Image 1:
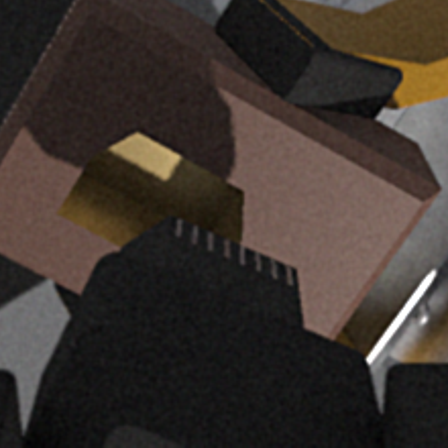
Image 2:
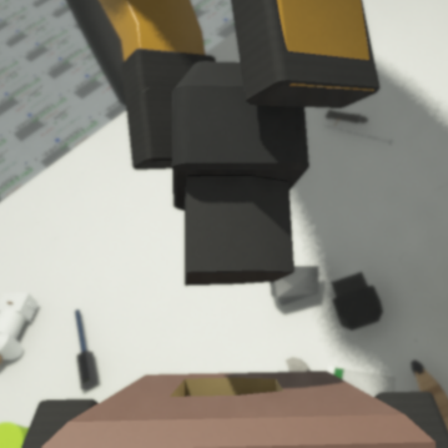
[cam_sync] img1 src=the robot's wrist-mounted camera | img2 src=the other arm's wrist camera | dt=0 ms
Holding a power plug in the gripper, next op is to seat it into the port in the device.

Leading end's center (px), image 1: (206, 293)
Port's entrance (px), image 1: (161, 208)
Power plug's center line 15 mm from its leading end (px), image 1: (203, 387)
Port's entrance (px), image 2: (228, 385)
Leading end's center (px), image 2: (235, 279)
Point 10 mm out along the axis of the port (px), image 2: (228, 315)
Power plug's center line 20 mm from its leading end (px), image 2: (231, 149)
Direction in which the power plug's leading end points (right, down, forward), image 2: [0.03, 0.95, -0.31]
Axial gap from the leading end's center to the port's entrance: 15 mm
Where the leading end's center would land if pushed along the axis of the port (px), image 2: (236, 390)
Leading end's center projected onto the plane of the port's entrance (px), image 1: (206, 223)
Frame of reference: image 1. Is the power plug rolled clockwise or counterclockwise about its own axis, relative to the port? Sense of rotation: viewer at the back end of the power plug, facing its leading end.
Counterclockwise
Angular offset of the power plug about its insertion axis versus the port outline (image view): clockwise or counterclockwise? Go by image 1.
counterclockwise
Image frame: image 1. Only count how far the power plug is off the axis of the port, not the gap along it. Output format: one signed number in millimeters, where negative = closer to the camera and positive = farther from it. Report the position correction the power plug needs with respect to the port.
-2
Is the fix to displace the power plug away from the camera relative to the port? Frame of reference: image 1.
No
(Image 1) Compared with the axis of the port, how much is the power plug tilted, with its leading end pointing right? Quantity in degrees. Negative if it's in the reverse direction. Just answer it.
1
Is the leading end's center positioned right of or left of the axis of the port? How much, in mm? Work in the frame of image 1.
6 mm right
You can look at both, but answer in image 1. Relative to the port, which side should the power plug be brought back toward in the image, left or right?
Left
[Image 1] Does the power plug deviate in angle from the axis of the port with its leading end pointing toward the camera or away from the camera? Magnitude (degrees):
1° toward
